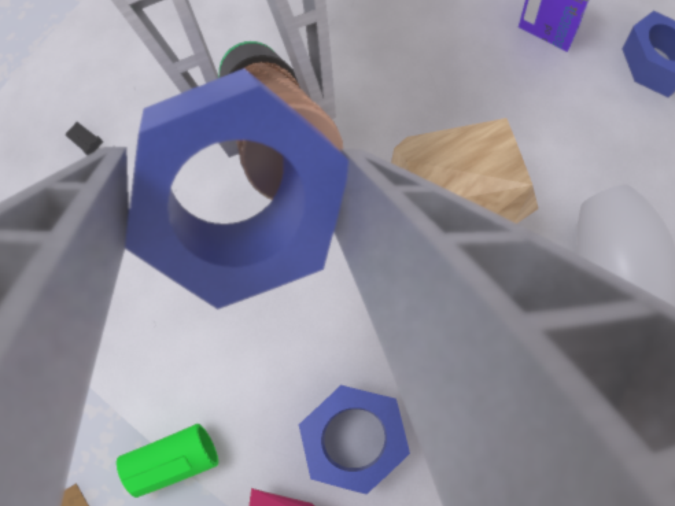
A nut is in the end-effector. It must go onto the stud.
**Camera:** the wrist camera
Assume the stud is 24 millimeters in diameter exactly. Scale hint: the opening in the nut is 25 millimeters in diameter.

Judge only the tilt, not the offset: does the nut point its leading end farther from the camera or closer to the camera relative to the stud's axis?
Closer

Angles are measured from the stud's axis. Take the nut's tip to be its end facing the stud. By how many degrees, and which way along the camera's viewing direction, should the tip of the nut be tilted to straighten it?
2° away from the camera

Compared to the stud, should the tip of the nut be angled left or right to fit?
Right.

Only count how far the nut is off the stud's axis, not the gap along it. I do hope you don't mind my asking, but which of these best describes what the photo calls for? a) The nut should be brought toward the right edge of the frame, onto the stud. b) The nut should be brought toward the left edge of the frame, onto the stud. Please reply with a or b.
a

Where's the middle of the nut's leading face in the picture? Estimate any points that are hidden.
[226, 170]

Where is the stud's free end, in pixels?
[293, 156]

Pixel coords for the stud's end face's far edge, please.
[305, 199]

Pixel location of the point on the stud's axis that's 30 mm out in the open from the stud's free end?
[318, 207]

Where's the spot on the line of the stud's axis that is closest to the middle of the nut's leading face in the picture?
[295, 160]
